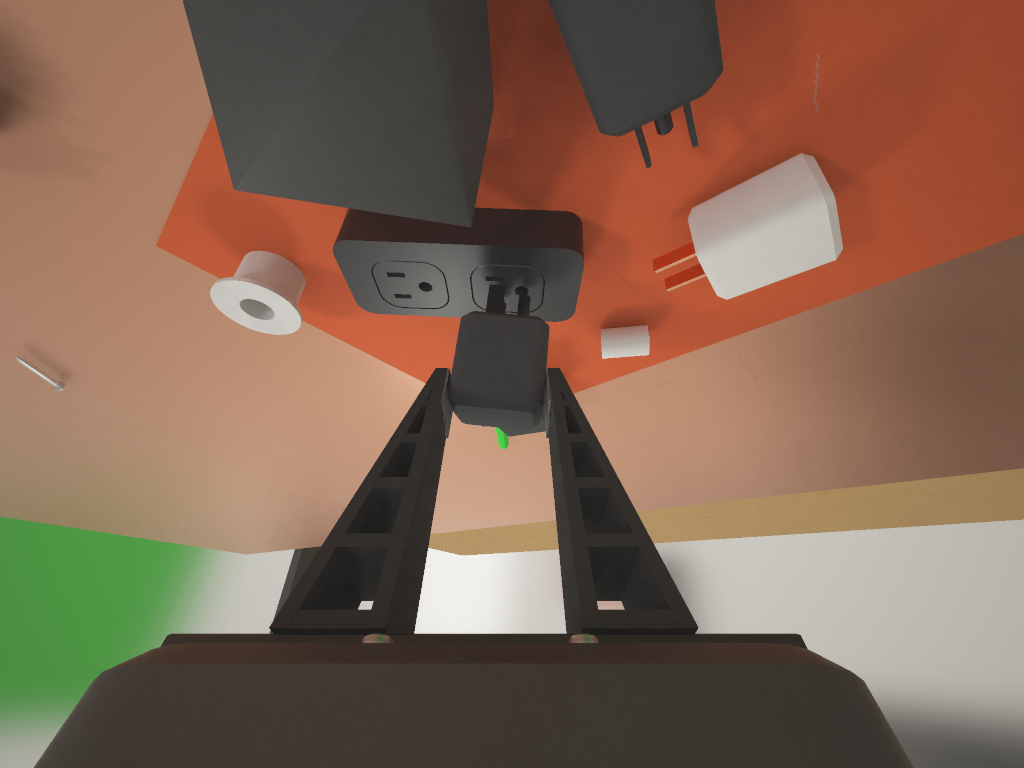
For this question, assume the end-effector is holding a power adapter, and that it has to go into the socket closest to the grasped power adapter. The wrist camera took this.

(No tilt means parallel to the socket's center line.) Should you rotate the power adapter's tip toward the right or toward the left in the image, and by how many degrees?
Toward the left, 2°
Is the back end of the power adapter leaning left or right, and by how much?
Left, 2°
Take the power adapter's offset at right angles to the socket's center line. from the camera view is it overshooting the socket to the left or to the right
to the right
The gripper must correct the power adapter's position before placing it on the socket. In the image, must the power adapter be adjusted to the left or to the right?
To the left
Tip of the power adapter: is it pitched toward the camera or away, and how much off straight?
Toward, 10°
